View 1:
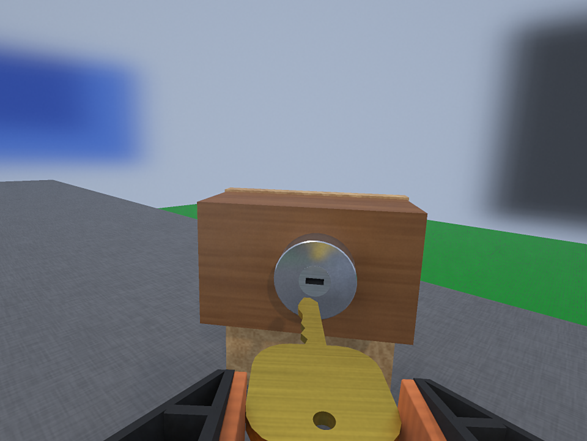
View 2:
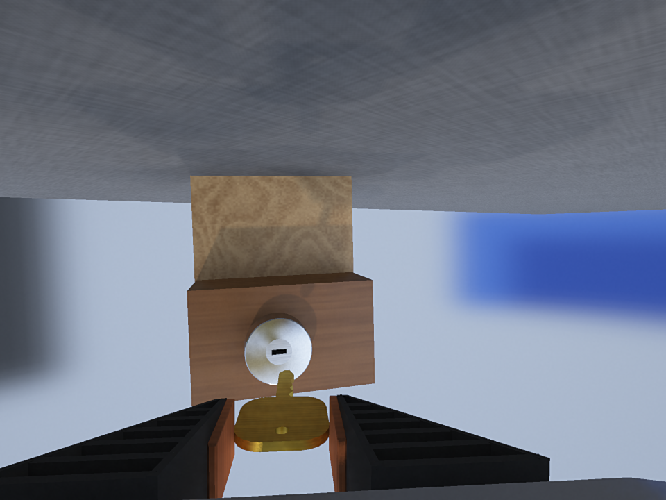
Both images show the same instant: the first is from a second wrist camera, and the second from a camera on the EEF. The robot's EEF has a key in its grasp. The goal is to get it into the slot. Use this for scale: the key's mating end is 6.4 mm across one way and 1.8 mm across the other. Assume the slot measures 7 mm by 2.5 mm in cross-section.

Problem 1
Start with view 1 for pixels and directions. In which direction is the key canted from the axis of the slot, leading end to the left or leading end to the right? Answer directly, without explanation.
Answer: left

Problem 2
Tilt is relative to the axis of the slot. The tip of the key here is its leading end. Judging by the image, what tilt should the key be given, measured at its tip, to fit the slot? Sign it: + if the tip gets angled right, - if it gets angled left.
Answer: 8.5°

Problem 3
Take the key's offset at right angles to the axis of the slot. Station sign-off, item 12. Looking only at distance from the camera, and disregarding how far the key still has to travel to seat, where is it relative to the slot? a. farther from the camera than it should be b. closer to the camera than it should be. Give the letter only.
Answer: b

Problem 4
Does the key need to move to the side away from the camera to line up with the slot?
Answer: Yes

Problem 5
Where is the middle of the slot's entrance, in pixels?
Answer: (314, 281)

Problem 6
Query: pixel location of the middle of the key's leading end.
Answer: (306, 300)

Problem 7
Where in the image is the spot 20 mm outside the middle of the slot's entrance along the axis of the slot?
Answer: (310, 304)

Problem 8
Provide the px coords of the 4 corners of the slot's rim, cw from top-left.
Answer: (305, 277), (324, 279), (323, 285), (305, 283)

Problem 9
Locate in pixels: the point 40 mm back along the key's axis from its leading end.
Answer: (318, 390)

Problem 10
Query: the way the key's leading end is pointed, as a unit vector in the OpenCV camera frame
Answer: [-0.01, -0.20, 0.98]

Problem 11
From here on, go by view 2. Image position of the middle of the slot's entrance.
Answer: (279, 351)

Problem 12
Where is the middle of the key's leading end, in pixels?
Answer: (287, 372)

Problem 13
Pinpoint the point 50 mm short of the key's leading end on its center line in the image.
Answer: (281, 437)

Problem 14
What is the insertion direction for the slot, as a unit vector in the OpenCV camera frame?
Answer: [-0.22, -0.04, 0.97]

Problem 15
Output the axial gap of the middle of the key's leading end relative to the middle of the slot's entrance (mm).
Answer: 21.1 mm

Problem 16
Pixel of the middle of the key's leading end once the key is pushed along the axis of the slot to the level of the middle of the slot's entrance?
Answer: (281, 355)

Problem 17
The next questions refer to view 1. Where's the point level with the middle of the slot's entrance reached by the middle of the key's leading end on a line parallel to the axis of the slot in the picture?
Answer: (311, 276)

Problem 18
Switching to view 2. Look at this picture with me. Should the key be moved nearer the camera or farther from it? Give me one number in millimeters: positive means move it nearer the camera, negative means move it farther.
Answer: +2.3 mm

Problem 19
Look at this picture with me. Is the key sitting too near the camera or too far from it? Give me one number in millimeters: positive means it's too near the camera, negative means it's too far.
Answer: -2.3 mm

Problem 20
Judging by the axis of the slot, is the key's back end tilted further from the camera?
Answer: no

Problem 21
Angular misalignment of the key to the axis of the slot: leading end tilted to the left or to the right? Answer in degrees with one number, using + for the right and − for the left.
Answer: 8.1

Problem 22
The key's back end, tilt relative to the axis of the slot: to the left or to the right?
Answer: left
